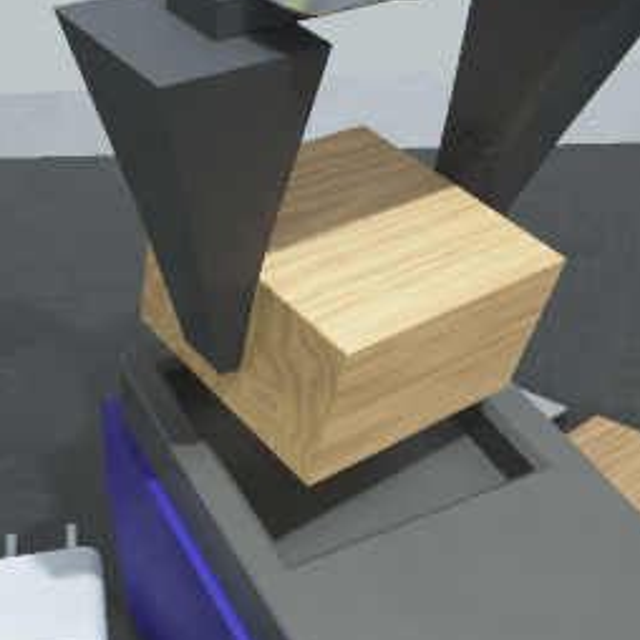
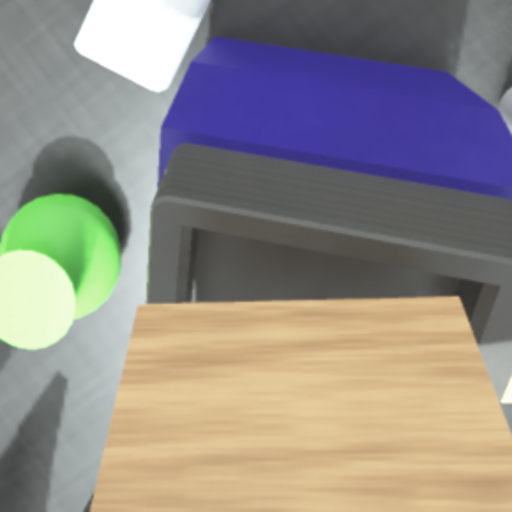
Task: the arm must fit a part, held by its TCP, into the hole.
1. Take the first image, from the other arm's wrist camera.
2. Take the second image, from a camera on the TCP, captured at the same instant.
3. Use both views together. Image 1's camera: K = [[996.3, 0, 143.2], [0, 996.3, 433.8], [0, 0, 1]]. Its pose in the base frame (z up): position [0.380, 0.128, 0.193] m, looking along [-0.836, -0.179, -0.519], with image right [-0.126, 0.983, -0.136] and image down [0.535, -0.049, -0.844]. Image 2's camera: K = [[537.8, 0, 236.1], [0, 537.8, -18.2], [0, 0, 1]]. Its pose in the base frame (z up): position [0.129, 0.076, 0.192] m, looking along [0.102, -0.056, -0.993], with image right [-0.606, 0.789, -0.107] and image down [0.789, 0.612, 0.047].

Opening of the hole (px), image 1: [341, 412]
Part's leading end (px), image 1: [320, 353]
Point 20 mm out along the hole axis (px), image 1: [355, 343]
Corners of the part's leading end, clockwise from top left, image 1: [140, 320], [331, 249], [506, 387], [307, 488]
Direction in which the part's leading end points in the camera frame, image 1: [-0.08, 0.70, 0.71]
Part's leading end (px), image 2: [301, 403]
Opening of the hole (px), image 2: [312, 362]
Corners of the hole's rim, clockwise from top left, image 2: [190, 234], [487, 291], [420, 474], [174, 418]
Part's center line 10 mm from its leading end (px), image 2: [306, 467]
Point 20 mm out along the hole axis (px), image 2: [311, 474]
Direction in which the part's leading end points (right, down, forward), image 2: [0.04, -0.36, 0.93]
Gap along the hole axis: 12.8 mm
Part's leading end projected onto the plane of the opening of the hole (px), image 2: [303, 337]
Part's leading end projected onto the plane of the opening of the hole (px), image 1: [314, 396]

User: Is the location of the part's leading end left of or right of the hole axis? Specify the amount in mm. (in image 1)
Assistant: Left, 6.4 mm

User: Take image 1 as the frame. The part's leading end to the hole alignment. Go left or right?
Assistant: Right

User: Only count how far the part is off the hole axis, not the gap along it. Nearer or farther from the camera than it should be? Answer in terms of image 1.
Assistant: farther

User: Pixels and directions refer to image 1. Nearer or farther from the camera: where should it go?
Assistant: nearer

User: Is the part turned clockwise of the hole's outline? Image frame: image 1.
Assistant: No.

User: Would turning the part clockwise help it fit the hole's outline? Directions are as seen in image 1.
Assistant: Yes.

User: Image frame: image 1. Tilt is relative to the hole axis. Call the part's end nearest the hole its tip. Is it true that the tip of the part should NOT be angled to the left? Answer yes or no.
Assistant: yes

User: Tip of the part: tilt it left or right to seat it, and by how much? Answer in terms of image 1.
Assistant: Right by 5°

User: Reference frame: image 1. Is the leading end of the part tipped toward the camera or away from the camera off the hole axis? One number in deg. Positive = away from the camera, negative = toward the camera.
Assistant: -3

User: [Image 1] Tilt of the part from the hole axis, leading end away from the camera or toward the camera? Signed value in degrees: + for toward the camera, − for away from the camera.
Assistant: 3
